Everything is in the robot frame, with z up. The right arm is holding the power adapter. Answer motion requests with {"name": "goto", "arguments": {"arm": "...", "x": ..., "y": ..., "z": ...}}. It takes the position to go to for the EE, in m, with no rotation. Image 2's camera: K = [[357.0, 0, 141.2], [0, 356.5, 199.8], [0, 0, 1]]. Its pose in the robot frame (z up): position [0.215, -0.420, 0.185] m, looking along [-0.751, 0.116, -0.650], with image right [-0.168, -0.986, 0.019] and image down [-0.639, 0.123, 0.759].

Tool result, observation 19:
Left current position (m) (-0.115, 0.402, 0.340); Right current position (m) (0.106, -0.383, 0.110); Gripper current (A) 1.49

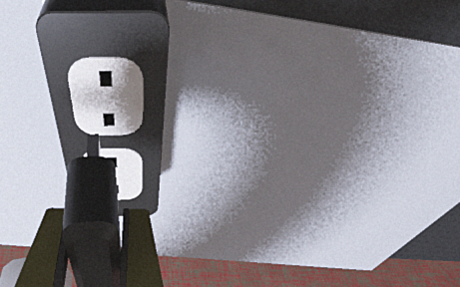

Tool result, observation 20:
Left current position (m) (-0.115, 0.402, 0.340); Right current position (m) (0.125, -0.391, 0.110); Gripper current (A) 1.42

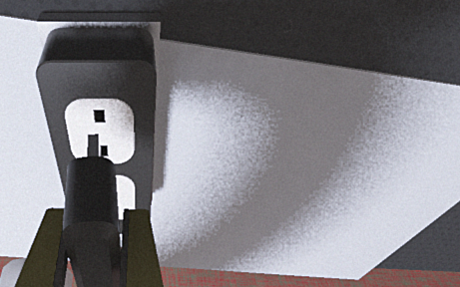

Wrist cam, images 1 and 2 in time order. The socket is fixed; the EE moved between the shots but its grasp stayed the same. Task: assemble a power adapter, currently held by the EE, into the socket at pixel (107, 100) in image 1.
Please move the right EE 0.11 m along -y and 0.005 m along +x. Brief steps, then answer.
Now at (0.125, -0.391, 0.110)
Move by (0.005, -0.110, 0.000)
x: 0.125 + 0.005 = 0.130
y: -0.391 - 0.110 = -0.501
z: 0.110 + 0.000 = 0.110
=> {"name": "goto", "arguments": {"arm": "right", "x": 0.130, "y": -0.501, "z": 0.110}}
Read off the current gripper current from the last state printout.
1.42 A
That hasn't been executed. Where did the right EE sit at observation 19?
(0.106, -0.383, 0.110)
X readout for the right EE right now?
0.125
